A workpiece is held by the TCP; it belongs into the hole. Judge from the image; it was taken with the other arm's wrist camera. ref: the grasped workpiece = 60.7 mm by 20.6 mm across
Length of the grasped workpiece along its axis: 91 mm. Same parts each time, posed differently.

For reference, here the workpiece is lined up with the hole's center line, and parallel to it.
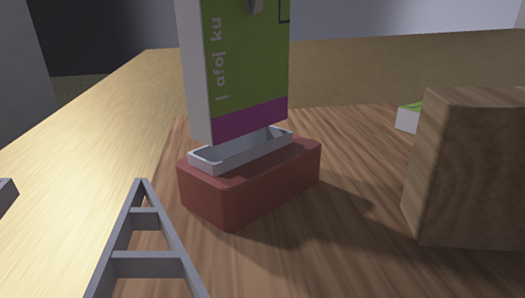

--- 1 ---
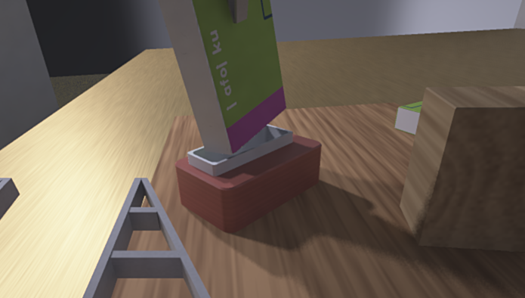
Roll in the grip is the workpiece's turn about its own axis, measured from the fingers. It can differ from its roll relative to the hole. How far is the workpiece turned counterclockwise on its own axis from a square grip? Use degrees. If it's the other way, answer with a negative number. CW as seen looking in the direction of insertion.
22

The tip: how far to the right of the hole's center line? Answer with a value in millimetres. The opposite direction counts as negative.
3.7
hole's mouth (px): [243, 141]
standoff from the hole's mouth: 7.6 mm

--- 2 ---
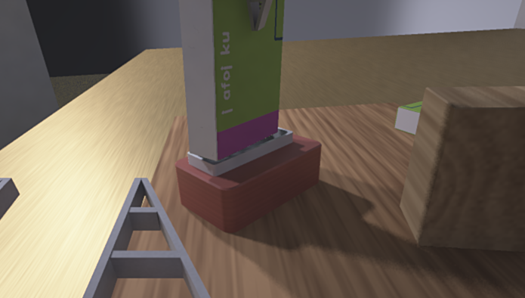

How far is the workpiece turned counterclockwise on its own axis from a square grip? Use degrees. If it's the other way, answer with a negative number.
0

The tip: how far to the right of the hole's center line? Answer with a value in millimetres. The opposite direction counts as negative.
-3.1
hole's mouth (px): [243, 141]
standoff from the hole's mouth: 2.1 mm

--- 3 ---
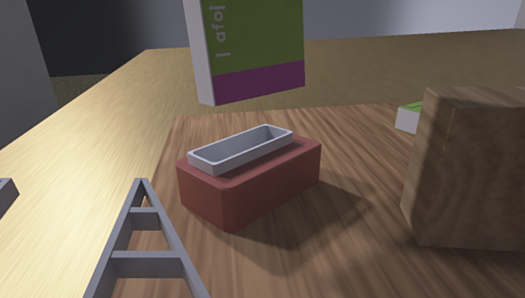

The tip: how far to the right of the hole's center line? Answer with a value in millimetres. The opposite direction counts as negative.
7.5
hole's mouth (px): [243, 141]
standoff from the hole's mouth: 27.1 mm

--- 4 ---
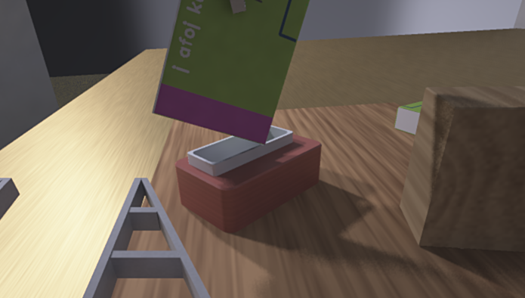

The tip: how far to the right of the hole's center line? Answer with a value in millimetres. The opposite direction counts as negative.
-18.6
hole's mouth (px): [243, 141]
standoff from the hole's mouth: 14.6 mm

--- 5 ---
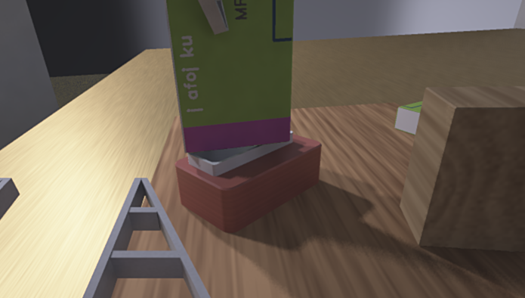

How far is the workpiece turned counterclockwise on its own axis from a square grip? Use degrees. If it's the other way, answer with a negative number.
24

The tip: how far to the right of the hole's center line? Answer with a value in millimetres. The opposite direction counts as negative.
-4.1
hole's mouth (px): [243, 141]
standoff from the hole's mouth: 1.7 mm

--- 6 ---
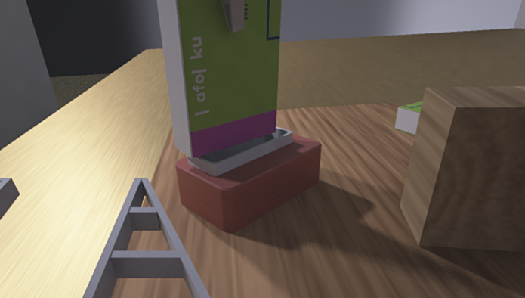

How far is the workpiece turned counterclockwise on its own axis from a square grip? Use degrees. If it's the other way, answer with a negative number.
11

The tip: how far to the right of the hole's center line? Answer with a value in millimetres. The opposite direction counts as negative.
-8.7
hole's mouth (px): [243, 141]
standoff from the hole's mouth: 2.1 mm

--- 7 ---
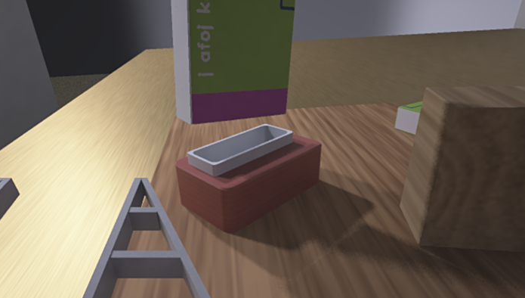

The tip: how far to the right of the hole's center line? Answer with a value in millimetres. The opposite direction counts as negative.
-4.4
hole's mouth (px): [243, 141]
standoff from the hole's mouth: 17.7 mm
